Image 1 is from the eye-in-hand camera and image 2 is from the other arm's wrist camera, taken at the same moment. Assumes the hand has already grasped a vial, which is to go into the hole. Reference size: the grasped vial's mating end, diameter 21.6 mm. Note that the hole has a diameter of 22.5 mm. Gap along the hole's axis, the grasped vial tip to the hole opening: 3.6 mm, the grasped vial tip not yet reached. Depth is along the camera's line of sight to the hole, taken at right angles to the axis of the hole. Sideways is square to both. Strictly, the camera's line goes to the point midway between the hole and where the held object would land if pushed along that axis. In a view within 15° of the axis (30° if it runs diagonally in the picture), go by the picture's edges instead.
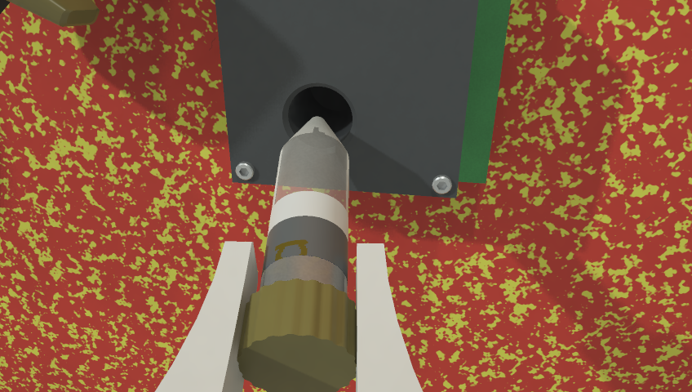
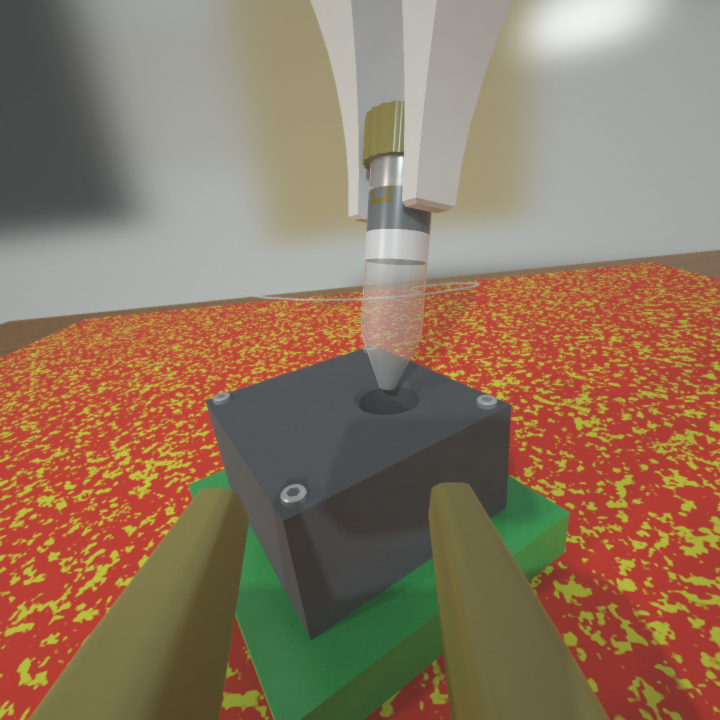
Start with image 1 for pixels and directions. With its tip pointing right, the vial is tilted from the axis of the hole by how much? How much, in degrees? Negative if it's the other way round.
-13
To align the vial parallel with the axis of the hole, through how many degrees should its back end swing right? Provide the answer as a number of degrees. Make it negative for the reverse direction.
-13
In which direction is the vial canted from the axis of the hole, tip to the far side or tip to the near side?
Near side
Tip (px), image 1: (317, 123)
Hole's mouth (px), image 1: (319, 119)
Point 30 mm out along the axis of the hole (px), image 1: (301, 155)
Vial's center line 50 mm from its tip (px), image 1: (308, 233)
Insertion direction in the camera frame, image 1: [0.14, -0.47, 0.87]
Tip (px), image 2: (387, 388)
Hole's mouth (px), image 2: (388, 396)
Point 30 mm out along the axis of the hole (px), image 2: (381, 318)
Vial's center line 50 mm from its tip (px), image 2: (397, 246)
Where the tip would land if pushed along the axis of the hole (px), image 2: (388, 396)
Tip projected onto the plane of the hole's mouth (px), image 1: (319, 119)
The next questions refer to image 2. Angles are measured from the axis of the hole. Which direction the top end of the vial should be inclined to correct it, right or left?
It should be inclined to the left.
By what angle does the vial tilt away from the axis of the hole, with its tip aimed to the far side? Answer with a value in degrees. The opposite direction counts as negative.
-15
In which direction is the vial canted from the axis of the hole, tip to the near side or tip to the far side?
Near side
